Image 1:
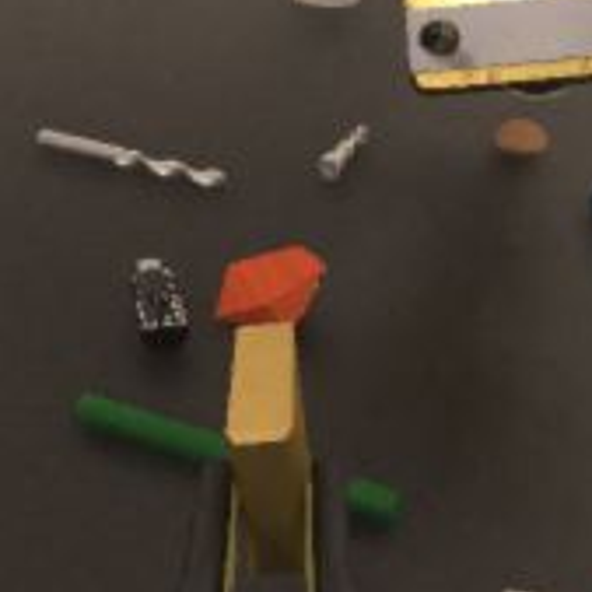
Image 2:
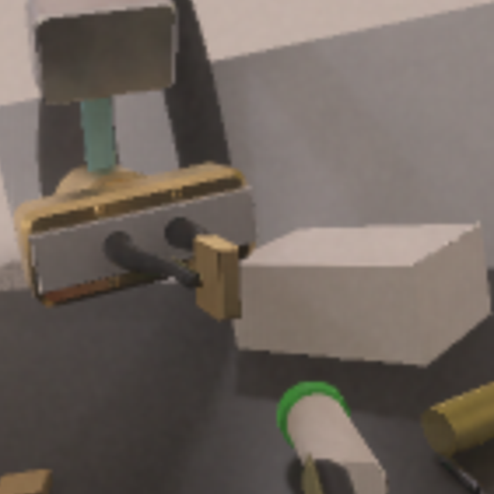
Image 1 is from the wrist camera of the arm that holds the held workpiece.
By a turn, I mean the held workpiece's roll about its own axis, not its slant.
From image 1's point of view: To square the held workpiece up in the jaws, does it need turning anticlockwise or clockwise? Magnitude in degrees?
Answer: clockwise, 7°
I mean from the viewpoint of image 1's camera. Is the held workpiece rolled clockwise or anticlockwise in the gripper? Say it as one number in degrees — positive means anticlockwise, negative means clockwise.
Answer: 7
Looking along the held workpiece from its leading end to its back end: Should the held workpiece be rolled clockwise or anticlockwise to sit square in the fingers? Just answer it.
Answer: anticlockwise
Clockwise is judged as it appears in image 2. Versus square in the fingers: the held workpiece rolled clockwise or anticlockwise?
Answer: clockwise
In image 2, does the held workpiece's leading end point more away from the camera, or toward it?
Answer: toward
